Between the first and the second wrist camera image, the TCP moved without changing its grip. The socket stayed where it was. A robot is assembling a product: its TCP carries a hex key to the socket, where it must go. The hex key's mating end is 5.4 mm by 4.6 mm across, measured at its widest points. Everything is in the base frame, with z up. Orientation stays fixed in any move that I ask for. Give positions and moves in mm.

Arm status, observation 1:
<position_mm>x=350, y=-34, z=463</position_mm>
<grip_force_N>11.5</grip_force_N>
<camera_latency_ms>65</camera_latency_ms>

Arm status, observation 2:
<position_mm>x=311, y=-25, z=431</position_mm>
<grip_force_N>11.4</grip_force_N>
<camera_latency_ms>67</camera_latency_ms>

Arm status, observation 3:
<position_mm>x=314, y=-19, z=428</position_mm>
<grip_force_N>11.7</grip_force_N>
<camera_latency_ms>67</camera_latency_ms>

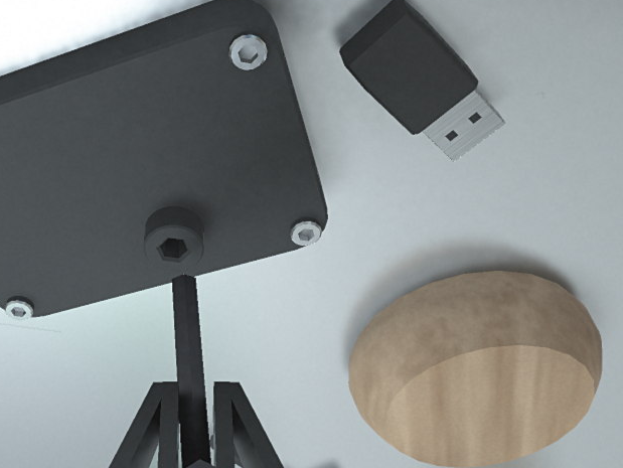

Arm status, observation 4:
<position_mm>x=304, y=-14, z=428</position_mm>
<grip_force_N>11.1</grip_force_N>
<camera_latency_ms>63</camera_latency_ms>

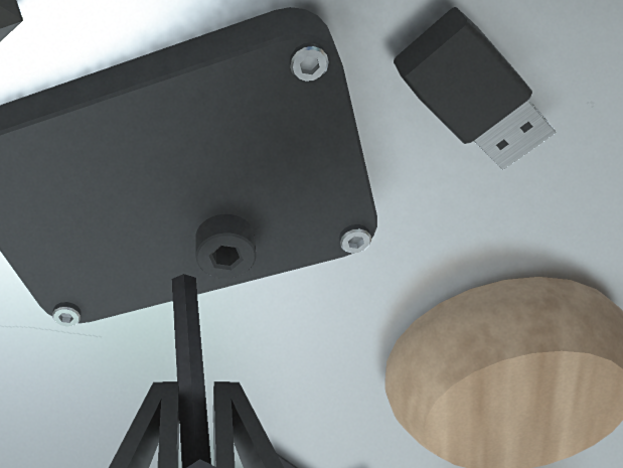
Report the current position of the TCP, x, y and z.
x=304, y=-14, z=428
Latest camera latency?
63 ms
